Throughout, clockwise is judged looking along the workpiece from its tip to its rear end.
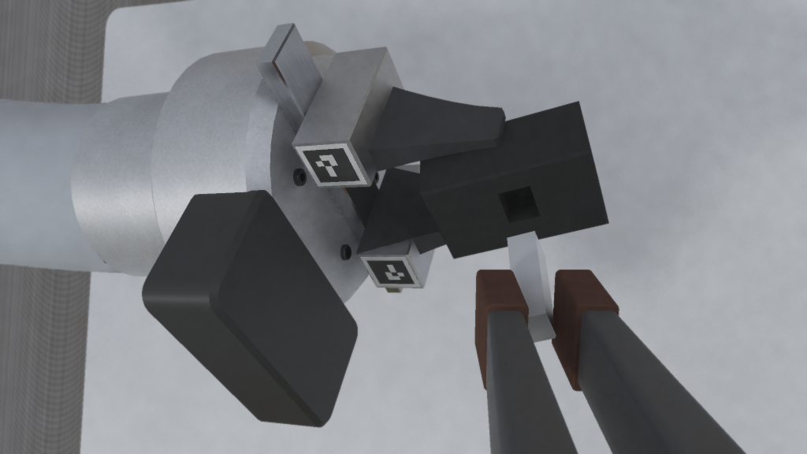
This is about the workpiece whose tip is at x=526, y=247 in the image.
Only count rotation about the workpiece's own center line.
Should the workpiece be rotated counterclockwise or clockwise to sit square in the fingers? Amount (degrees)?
22 deg counterclockwise
